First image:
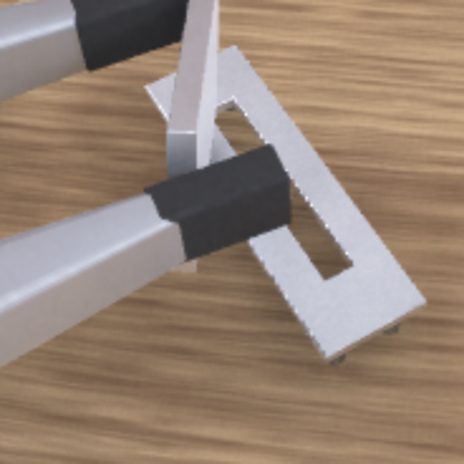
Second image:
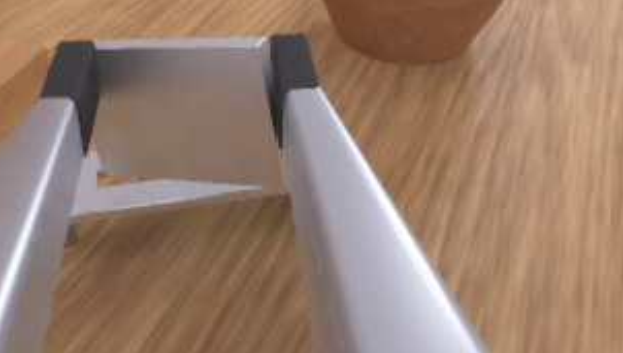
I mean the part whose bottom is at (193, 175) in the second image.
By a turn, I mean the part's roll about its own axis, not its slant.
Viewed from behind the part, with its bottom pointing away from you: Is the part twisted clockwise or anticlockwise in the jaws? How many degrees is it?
clockwise, 25°

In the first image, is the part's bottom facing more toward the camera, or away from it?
away

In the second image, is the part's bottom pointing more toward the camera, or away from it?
away
